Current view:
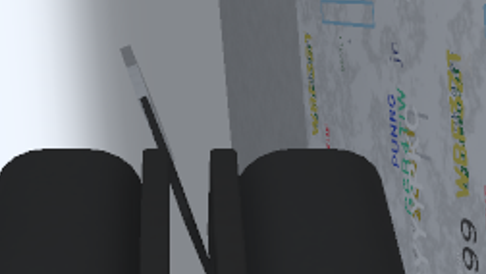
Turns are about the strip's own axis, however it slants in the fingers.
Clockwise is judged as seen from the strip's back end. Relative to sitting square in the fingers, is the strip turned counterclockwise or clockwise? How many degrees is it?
Counterclockwise, 17.9°
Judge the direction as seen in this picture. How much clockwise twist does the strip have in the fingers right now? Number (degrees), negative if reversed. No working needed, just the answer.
-17.9
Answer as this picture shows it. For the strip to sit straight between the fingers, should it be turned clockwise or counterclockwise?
Clockwise
